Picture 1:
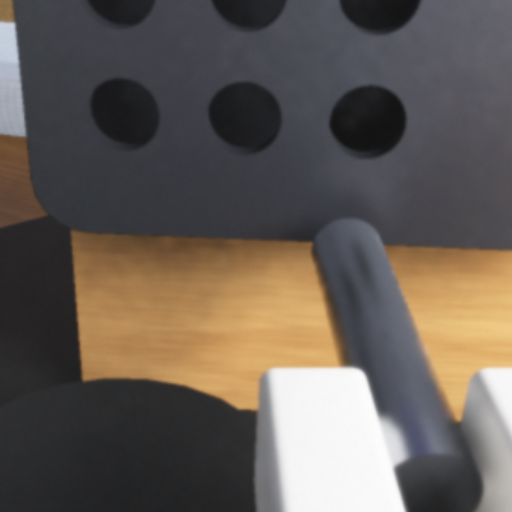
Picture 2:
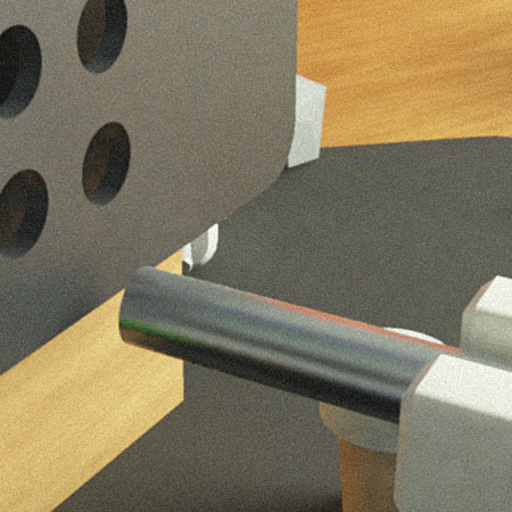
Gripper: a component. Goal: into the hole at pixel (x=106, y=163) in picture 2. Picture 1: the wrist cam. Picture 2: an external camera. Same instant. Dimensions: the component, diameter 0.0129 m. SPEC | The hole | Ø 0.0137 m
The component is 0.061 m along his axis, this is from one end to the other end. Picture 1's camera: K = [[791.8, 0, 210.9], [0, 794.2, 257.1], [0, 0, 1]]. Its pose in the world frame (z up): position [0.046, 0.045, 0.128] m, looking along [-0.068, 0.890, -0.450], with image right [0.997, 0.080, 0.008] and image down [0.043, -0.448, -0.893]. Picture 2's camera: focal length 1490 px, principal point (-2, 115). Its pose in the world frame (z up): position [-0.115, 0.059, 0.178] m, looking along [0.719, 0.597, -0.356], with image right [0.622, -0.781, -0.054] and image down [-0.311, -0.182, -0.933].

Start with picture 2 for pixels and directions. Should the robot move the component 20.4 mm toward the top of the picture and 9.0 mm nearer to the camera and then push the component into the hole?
Not yet. Swing the component's tail end 5.2 degrees nearer to the camera, pivoting on its leading end. Then make that move, and slide it straight in.
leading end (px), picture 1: (346, 250)
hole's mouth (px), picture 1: (367, 122)
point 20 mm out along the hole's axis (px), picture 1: (379, 160)
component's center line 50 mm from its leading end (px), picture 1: (406, 431)
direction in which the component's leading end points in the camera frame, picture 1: [-0.01, -0.48, 0.88]
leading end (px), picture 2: (137, 305)
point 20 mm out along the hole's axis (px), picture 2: (216, 190)
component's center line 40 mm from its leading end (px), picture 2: (379, 373)
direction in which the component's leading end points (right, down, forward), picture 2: [-0.83, -0.18, 0.52]
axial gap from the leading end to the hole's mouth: 7.0 mm
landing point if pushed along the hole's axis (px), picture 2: (101, 294)
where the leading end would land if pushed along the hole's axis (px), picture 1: (343, 234)
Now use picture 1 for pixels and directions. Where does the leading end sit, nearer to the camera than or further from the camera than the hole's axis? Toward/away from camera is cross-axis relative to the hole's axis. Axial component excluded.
further
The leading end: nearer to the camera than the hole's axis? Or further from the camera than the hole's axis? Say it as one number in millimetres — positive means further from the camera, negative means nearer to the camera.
20.4
